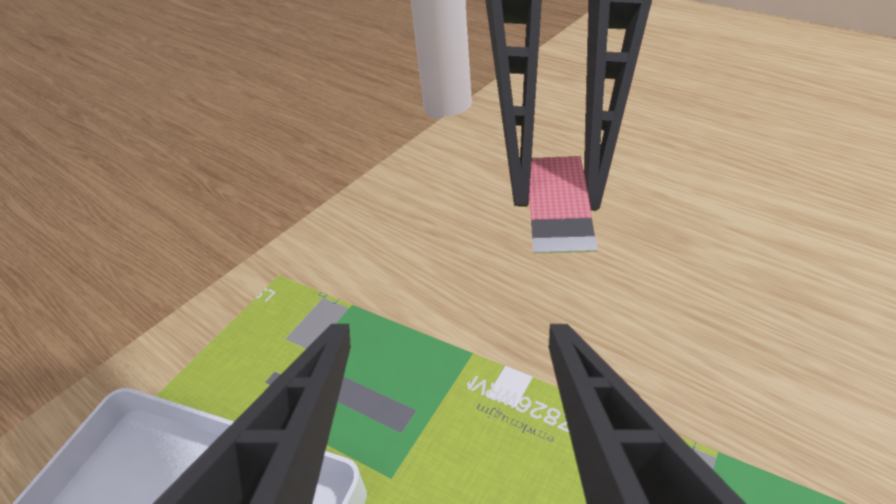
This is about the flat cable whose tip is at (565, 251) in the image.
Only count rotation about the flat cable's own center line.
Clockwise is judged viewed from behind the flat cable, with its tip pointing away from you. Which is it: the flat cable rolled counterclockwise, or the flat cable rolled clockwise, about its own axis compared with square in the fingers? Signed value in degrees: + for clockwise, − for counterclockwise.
7
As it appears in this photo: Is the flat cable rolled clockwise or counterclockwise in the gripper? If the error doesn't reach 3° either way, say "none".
counterclockwise
